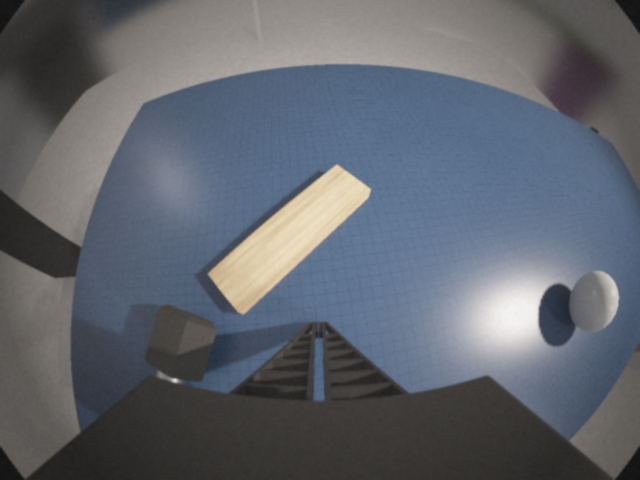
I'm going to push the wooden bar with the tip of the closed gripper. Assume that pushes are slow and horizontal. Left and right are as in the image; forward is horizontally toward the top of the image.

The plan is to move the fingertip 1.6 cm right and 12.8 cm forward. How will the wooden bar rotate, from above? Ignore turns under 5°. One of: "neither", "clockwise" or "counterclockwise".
counterclockwise

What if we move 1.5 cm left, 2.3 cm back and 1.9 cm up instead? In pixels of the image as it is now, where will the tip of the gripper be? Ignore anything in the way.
(293, 360)

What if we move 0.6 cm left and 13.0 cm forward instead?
(312, 172)

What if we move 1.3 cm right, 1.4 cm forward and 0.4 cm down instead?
(337, 305)
